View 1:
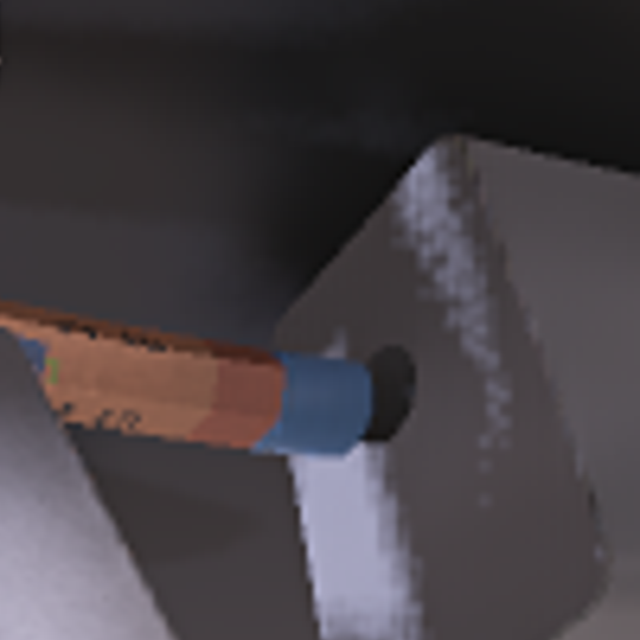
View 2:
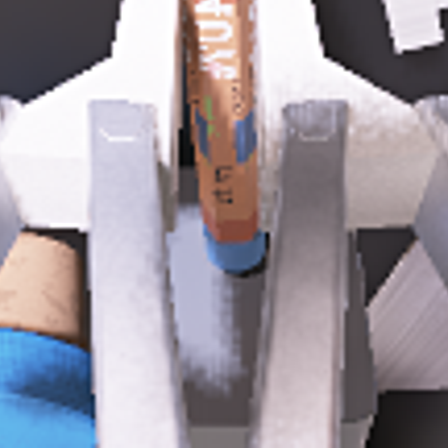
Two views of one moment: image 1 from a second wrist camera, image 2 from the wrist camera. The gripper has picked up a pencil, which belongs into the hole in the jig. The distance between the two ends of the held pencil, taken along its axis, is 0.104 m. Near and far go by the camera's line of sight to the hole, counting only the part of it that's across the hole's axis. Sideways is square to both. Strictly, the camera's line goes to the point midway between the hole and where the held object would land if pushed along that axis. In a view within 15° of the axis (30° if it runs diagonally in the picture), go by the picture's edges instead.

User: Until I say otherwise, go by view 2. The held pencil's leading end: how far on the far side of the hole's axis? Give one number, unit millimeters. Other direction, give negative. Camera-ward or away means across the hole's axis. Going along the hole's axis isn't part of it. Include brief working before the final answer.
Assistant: View 2: leading end at (235, 251), hole at (244, 253)
View 1: leading end at (351, 411), hole at (382, 395)
Let g be the gap along the axis, d the offset away from view 2's camera, and s the offset to the right in view 2
s ≈ -1.4 mm
In view 2 it looks 0.4 mm out along the axis: 0.51 g + 0.86 d + 0.01 s = 0.4
In view 1 it looks 2.6 mm out along the axis: 0.81 g + 0.37 d - 0.45 s = 2.6
Solving: g = 3.0 mm, d = -1.3 mm
Answer: -1.3
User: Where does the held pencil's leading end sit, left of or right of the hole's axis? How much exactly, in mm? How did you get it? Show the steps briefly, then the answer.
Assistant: Leading end at (235, 251), hole at (244, 253)
Gap along the axis ≈ 3.0 mm
Pushed straight in, it lands at (235, 259)
Its miss has a component of 8.4 px left
Scale that way ≈ 5.9 px/mm
Offset = 8.4 / 5.9 = 1.4 mm
Answer: 1.4 mm left
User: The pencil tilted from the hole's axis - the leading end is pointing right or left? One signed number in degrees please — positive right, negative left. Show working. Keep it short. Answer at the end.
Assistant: Leading end at (235, 251)
50 mm back along its center line: (222, 75)
If it were straight, that would be at (239, 75)
The difference has a component of 16.4 px left
At about 7.35 px/mm, that's 16.4 / 7.35 = 2.2 mm
Its back end leans asin(2.2 / 50) = 3° that way, so its leading end points right
Answer: 3
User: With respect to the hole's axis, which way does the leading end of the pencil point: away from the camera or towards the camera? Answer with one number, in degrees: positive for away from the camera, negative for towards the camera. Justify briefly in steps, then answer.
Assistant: If it were straight, the pencil would be seen about 31° from end-on
It's seen about 31° from end-on
Its back end leans 31 - 31 = 0°
Answer: 0
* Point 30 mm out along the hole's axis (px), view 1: (113, 345)
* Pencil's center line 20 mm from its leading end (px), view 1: (168, 385)
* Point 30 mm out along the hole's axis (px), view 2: (247, 161)
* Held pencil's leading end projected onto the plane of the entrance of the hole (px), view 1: (376, 414)
